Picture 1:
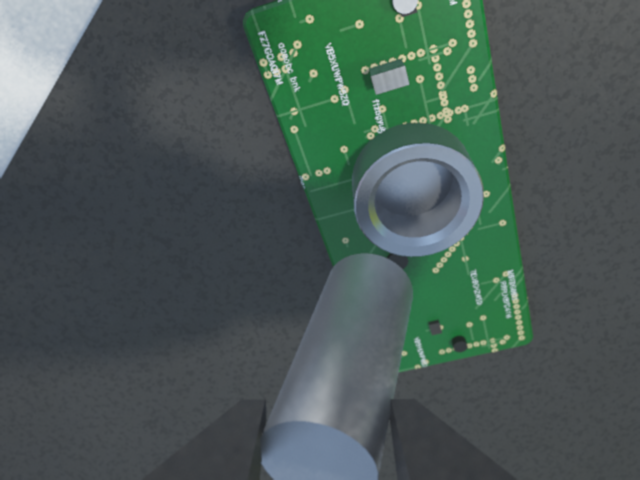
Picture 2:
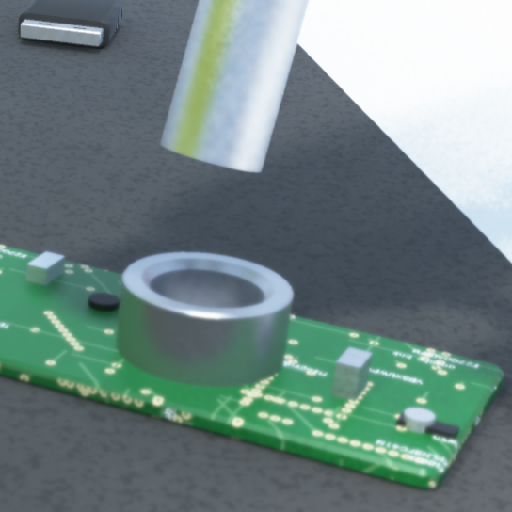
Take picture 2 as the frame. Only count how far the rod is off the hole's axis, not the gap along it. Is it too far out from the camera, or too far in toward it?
Too far out from the camera, 17.9 mm.
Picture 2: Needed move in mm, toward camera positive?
17.9 mm
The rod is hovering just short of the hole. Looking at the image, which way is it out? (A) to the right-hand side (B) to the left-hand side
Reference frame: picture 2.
B
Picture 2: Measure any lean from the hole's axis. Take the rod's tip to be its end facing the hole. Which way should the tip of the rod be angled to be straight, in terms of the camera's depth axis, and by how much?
Away from the camera, 11°
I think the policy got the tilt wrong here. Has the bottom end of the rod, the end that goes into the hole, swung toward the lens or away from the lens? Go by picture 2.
toward
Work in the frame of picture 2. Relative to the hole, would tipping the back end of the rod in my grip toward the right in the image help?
No
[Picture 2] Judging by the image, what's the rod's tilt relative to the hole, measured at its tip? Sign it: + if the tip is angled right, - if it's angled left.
-9°
